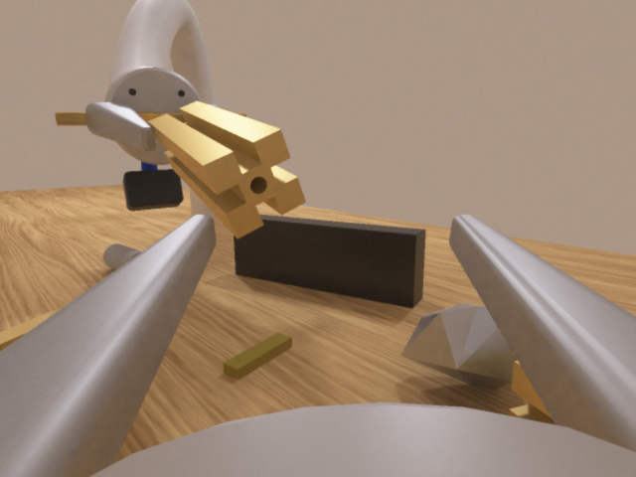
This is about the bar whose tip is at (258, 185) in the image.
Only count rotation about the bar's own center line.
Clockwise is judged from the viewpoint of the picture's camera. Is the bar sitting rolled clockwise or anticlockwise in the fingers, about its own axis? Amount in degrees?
22 degrees anticlockwise
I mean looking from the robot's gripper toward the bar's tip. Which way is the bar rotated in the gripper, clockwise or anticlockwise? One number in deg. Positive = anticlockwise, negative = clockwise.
-22
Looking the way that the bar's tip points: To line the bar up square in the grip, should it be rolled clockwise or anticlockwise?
anticlockwise
